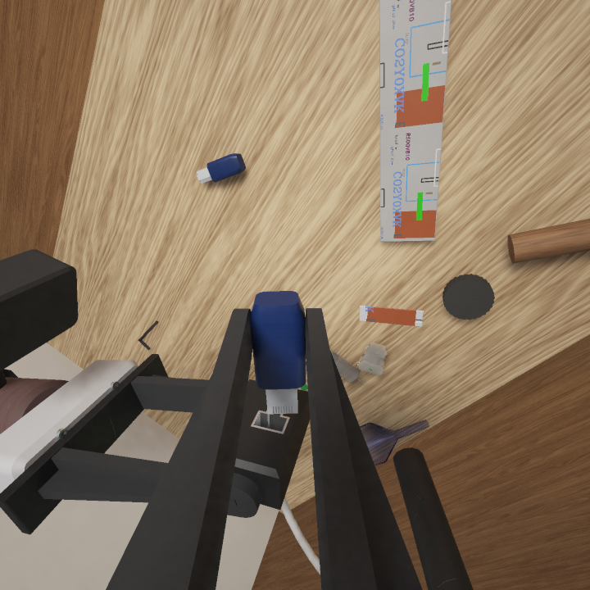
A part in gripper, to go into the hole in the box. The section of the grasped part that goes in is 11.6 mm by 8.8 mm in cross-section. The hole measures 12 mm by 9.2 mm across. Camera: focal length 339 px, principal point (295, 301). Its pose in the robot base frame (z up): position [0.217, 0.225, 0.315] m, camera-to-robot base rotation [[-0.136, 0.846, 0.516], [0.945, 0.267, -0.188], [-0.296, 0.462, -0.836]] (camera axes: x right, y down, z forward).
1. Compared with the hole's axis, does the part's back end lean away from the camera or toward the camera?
away
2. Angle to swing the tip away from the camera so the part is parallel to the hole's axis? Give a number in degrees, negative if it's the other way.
+2
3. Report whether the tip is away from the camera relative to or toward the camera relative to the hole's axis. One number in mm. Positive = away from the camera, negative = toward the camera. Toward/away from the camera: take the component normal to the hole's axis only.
-2.2
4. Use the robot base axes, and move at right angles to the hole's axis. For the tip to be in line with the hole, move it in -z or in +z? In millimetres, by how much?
0.1 mm -z
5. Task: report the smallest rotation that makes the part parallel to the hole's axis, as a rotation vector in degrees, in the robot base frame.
[0, 1, -2]
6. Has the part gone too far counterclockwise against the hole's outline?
Yes
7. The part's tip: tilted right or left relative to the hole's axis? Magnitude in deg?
2° right
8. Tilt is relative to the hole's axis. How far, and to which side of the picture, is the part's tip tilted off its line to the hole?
2° to the right
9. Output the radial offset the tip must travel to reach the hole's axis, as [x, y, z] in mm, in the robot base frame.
[0.8, -5.5, -0.1]
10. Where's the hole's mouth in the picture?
(270, 421)
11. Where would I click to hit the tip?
(283, 407)
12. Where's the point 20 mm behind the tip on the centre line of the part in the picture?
(280, 366)
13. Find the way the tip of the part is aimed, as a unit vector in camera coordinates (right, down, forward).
[0.03, 0.90, 0.44]
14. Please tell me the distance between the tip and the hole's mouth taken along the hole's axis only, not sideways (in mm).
9.6
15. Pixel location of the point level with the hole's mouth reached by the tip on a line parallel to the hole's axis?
(283, 425)
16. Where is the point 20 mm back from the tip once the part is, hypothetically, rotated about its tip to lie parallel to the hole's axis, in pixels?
(282, 367)
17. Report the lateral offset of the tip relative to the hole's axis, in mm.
5.6
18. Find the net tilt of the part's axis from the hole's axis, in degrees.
3
